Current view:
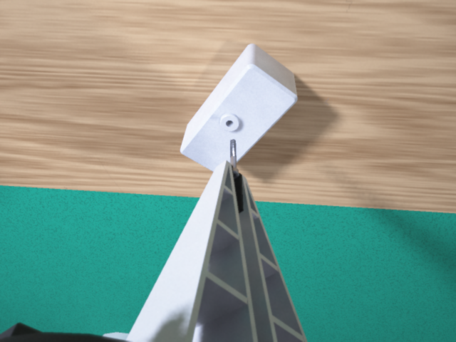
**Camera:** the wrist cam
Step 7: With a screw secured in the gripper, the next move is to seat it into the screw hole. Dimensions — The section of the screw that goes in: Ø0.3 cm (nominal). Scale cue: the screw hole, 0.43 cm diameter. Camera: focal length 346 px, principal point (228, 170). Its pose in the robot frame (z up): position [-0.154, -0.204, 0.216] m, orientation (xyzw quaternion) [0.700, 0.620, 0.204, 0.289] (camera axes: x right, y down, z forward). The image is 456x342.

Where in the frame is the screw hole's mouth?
(229, 123)
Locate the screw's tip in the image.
(232, 141)
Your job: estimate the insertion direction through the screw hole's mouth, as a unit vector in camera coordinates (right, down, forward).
[0.07, -0.66, 0.75]
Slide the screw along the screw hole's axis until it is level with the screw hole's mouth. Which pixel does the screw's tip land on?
(235, 121)
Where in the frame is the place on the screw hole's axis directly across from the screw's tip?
(227, 143)
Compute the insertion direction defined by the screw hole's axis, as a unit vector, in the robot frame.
[0.00, 0.00, -1.00]
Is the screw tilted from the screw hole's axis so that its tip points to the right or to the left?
Left
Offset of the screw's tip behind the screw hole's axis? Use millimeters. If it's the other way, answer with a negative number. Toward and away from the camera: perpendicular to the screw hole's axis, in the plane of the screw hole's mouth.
-1.8
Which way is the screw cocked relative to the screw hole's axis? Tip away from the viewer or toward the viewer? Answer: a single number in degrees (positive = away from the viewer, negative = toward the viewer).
3.7
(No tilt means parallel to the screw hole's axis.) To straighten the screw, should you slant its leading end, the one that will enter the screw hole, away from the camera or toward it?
toward
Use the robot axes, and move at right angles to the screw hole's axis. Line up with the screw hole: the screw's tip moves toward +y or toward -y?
-y
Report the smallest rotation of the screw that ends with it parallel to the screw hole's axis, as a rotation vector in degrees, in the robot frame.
[5, 3, 0]
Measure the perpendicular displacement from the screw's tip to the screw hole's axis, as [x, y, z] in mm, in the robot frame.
[1.1, -3.1, 0.0]
